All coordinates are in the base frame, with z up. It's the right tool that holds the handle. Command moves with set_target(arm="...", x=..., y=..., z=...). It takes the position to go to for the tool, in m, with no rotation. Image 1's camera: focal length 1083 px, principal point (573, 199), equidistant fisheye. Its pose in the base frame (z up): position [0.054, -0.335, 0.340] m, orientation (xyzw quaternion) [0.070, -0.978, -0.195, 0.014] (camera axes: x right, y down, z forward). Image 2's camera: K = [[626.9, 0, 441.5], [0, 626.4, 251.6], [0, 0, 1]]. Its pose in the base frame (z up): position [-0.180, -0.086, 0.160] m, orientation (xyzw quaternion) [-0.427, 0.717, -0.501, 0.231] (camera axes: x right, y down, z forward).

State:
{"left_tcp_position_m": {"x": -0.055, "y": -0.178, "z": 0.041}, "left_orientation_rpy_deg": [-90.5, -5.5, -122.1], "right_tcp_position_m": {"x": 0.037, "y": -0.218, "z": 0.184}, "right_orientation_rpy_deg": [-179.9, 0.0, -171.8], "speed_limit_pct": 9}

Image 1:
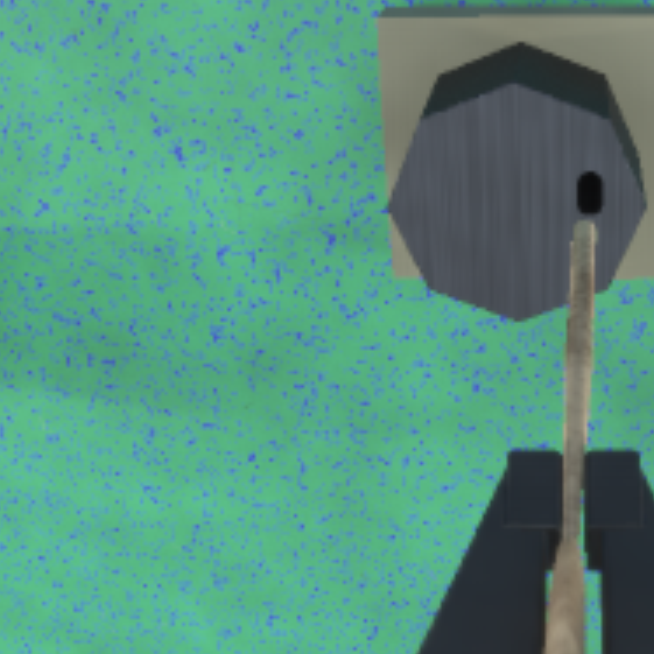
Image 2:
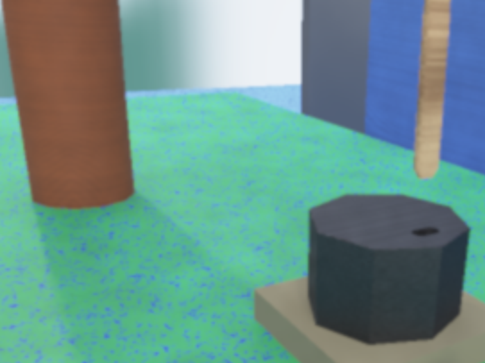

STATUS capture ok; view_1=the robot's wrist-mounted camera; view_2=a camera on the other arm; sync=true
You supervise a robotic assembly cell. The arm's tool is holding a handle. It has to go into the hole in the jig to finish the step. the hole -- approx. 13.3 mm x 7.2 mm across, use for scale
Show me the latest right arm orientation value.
[-179.9, 0.0, -171.8]
